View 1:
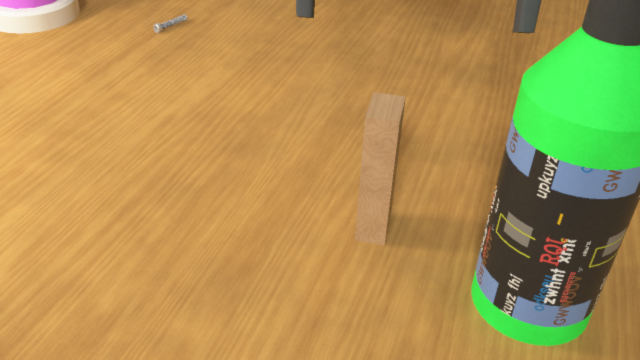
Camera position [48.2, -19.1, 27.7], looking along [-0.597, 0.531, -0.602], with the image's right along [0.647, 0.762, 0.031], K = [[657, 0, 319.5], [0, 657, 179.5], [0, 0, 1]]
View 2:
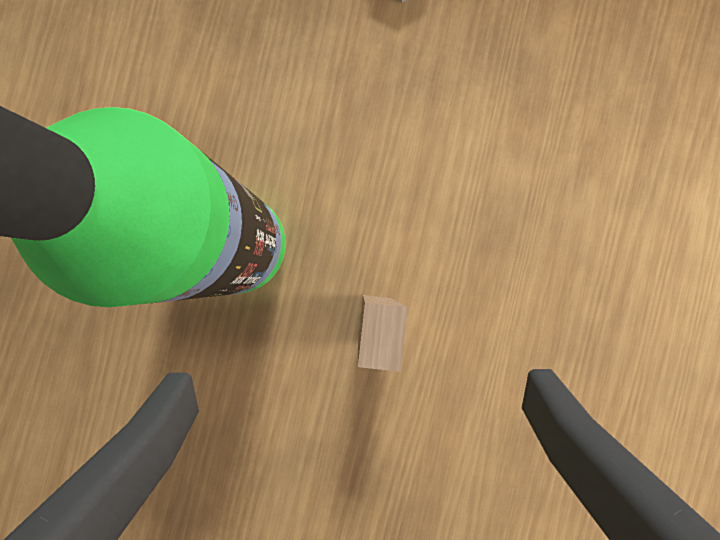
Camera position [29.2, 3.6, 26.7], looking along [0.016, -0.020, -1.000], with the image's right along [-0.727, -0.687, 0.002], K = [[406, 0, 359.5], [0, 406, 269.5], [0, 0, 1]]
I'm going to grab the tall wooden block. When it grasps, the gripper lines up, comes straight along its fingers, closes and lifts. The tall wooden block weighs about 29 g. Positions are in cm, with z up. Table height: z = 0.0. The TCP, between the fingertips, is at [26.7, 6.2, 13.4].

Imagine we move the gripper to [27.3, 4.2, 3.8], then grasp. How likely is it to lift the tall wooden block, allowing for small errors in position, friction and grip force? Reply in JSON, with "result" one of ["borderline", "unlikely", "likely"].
{"result": "likely"}

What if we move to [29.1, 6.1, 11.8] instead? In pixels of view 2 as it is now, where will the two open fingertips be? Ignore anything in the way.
[169, 333] and [461, 330]
